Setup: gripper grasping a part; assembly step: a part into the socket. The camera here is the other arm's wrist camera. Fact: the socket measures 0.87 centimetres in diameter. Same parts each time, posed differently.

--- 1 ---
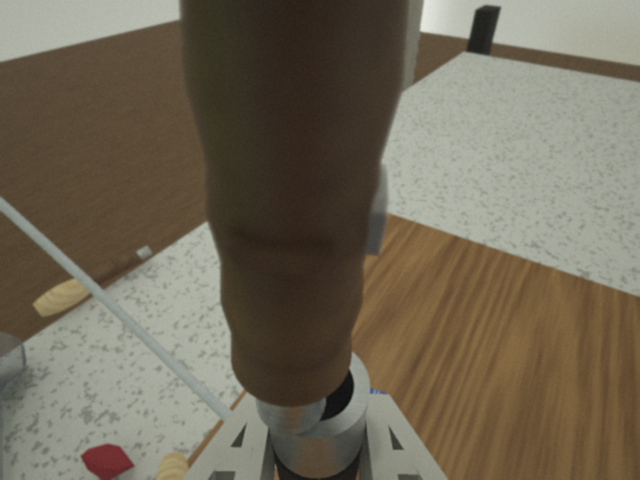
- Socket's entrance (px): (316,383)
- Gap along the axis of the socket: 0.4 mm

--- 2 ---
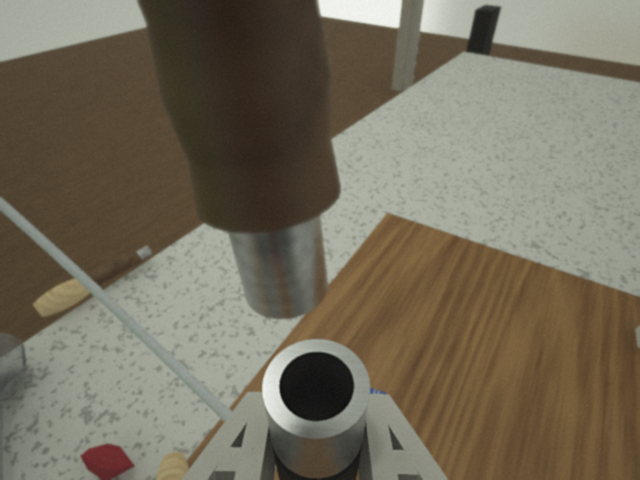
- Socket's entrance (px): (316,383)
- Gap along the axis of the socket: 14.9 mm

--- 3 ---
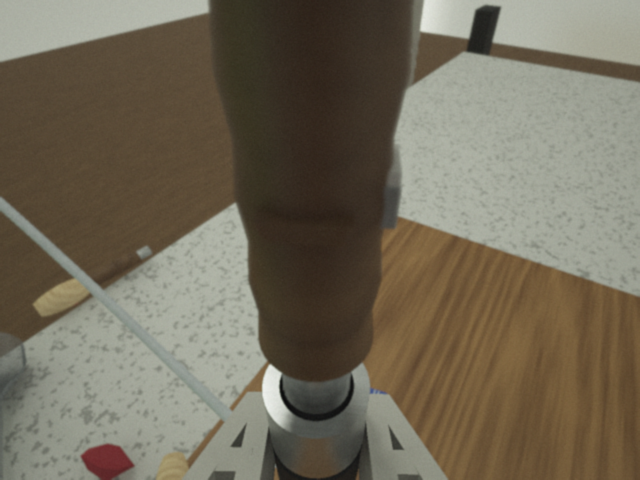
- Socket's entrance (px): (316,383)
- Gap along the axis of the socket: 0.2 mm

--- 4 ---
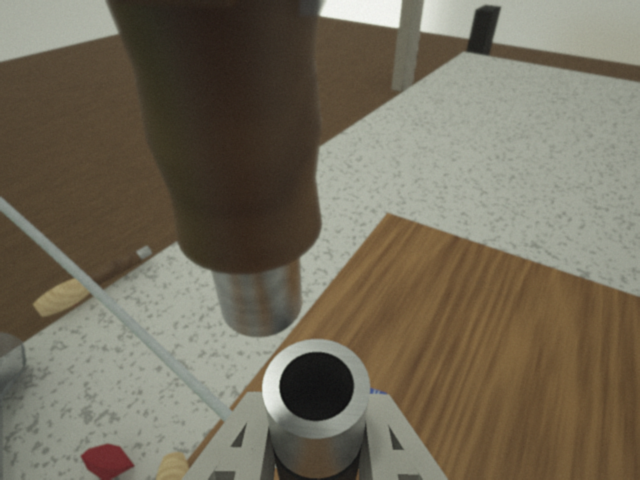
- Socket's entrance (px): (316,383)
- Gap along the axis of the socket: 12.8 mm

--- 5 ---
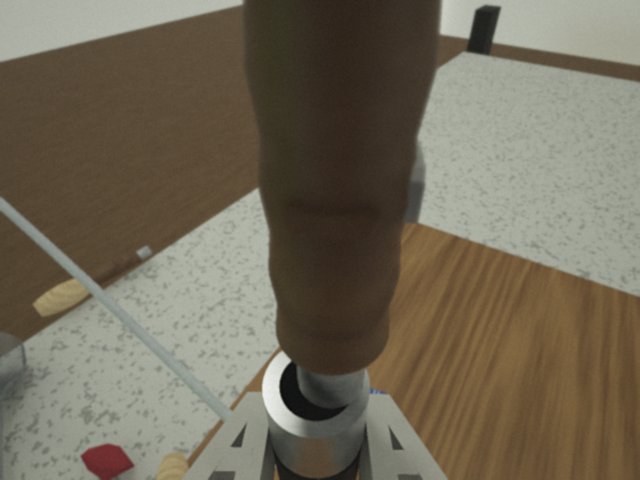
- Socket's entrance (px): (316,383)
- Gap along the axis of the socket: 0.1 mm

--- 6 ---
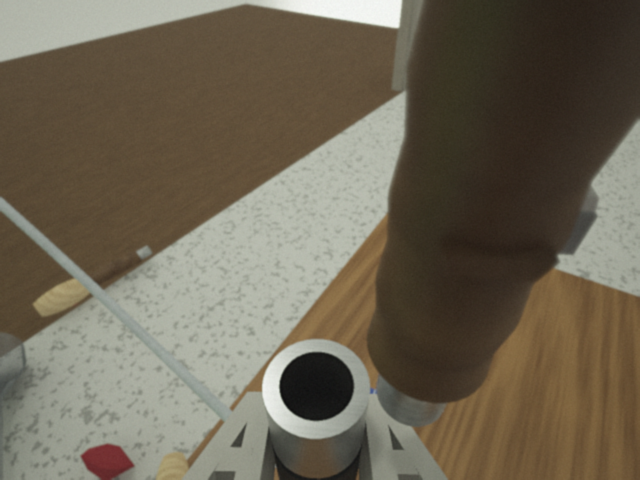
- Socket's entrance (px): (316,383)
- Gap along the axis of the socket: 0.8 mm

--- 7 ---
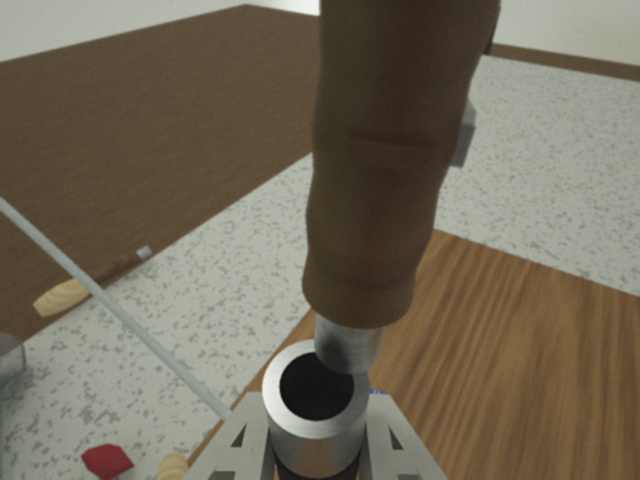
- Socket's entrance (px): (316,383)
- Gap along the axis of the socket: 2.6 mm

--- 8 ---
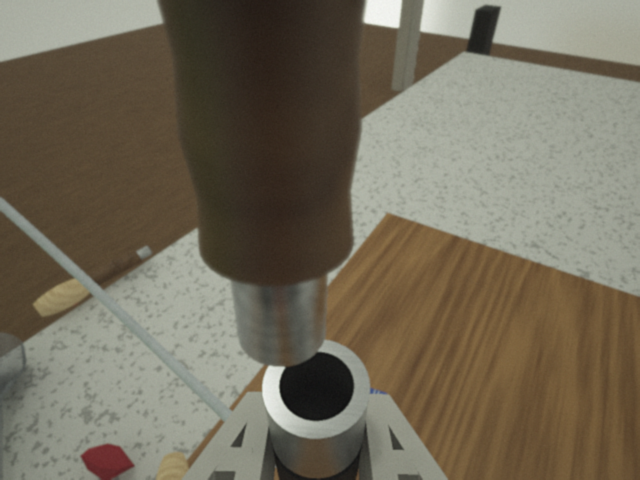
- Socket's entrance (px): (316,383)
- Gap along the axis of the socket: 13.4 mm
